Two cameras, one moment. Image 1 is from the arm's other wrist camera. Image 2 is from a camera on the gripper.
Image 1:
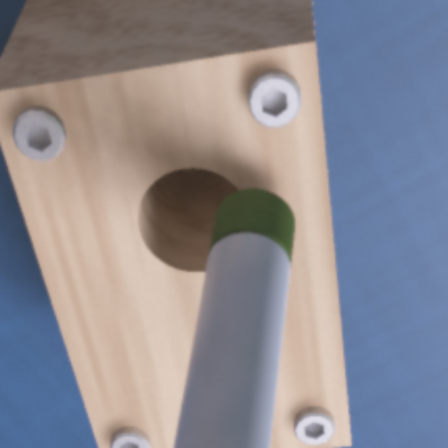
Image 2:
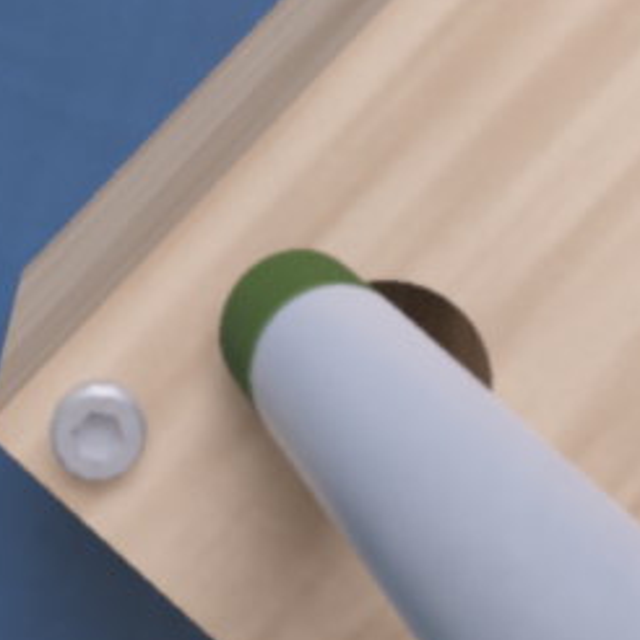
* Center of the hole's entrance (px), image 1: (193, 222)
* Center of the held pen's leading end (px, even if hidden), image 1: (256, 218)
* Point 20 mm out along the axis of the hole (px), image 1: (185, 305)
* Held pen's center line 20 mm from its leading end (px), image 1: (240, 325)
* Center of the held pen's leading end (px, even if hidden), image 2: (291, 323)
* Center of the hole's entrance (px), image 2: (384, 388)
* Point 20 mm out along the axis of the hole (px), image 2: (437, 527)
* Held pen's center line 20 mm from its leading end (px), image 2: (391, 434)
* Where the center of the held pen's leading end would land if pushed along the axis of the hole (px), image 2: (288, 311)
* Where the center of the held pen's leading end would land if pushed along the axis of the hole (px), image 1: (256, 209)

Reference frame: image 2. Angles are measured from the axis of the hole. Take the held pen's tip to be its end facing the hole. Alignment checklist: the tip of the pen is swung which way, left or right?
left

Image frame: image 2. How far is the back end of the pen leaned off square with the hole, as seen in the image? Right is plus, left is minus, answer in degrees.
11°

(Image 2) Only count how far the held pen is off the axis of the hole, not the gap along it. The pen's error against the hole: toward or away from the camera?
Toward

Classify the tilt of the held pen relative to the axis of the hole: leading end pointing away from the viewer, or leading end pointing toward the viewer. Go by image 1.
Toward
